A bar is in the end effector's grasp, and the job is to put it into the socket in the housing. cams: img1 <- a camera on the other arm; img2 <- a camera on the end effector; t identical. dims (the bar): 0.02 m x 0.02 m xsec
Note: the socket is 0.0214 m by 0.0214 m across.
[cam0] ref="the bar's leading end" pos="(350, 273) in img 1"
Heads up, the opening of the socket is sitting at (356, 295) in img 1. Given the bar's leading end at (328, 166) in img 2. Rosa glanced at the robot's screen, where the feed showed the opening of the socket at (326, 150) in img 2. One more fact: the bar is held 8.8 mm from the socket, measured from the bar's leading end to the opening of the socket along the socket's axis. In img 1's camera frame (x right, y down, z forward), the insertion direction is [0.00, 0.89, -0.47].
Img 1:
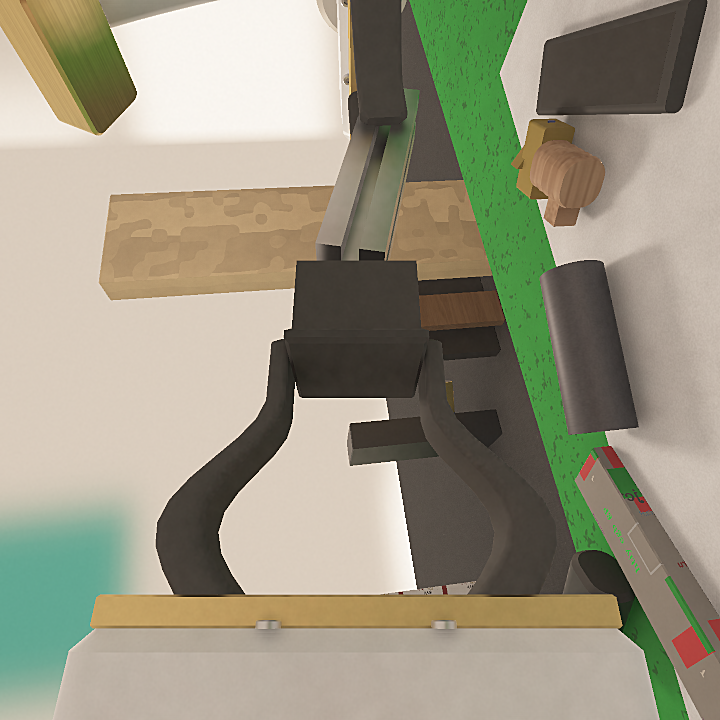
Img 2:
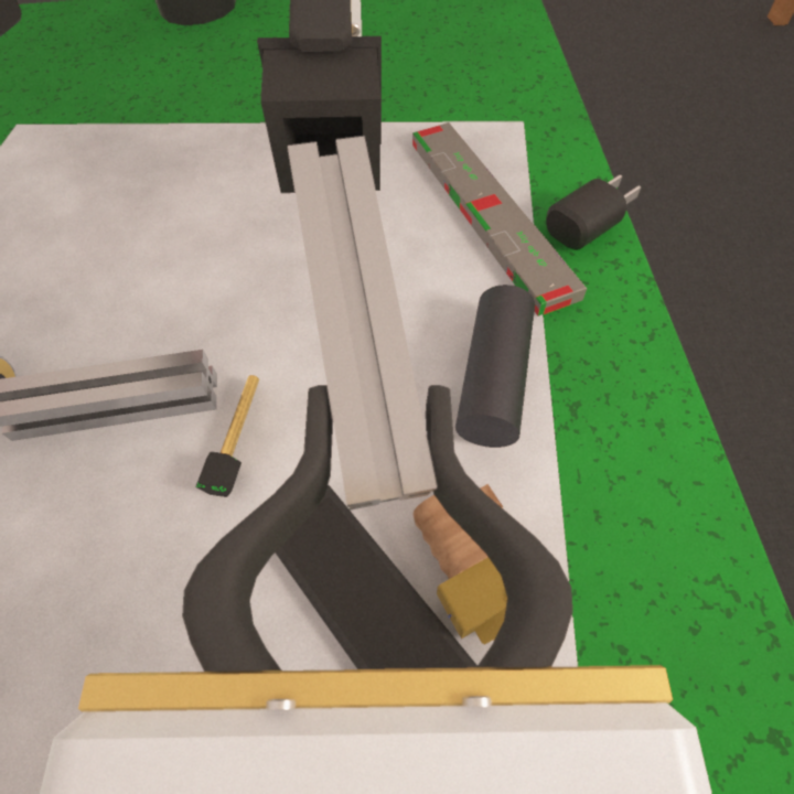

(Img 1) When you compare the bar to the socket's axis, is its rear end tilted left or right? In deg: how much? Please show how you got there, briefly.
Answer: Tip at (350, 273)
50 mm back along its center line: (376, 174)
If it were straight, that would be at (351, 157)
The difference has a component of 25.3 px right
At about 2.85 px/mm, that's 25.3 / 2.85 = 8.9 mm
Its rear end leans asin(8.9 / 50) = 10° that way, so its tip points left
Answer: Right, 10 degrees
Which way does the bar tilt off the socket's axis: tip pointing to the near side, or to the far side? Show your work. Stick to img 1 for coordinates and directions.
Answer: Tip at (350, 273)
50 mm back along its center line: (376, 174)
If it were straight, that would be at (351, 157)
The difference has a component of 14.8 px to the far side
At about 2.34 px/mm, that's 14.8 / 2.34 = 6.3 mm
Its rear end leans asin(6.3 / 50) = 7° that way, so its tip points to the near side
Answer: Near side
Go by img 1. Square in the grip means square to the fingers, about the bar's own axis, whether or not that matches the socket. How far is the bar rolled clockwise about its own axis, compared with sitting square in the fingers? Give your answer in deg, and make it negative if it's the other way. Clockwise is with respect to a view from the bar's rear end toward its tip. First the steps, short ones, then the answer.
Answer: Across its tip, its midline runs from (317, 268) to (383, 277)
Square in the fingers, that would run from (317, 268) to (383, 278)
So it's rolled about 1° clockwise
Answer: 1
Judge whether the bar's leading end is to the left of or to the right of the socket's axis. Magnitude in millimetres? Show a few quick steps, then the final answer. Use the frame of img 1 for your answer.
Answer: Tip at (350, 273), socket at (356, 295)
Gap along the axis ≈ 8.8 mm
Pushed straight in, it lands at (349, 297)
Its miss has a component of 6.8 px left
Scale that way ≈ 3.46 px/mm
Offset = 6.8 / 3.46 = 2.0 mm
Answer: Left, 2.0 mm
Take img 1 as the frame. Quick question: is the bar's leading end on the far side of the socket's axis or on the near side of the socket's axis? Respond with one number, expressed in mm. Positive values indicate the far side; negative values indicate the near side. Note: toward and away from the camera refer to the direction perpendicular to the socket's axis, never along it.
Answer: 0.8
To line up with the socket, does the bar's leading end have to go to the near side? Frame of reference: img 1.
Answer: Yes
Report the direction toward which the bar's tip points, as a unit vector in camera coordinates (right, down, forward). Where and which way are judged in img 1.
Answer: [-0.18, 0.80, -0.57]
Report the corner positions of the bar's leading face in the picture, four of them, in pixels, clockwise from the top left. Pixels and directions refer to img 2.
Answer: (287, 145), (364, 136), (364, 185), (297, 194)
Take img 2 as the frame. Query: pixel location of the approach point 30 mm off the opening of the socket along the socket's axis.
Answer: (327, 231)
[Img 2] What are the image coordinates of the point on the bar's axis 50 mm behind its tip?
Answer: (359, 333)
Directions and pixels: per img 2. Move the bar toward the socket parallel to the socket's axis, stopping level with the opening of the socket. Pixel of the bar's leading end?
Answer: (328, 144)
